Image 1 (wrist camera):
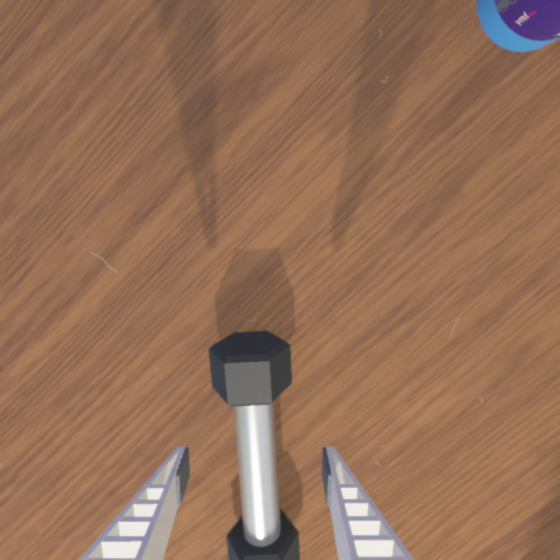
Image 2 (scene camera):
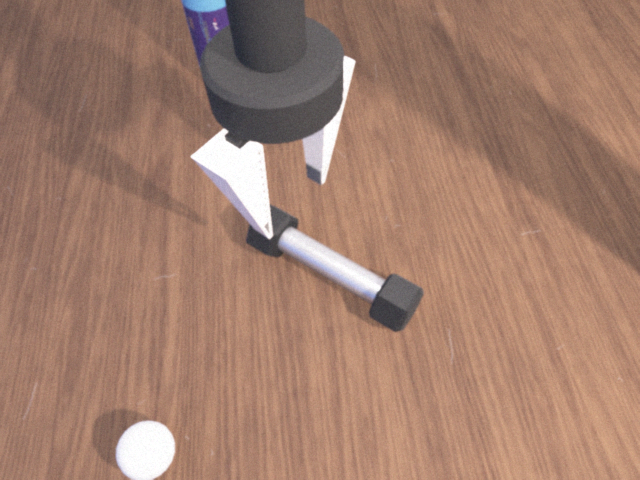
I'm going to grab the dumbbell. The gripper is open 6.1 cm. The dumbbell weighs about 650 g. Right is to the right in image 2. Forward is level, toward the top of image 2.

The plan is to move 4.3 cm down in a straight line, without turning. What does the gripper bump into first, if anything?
Nothing
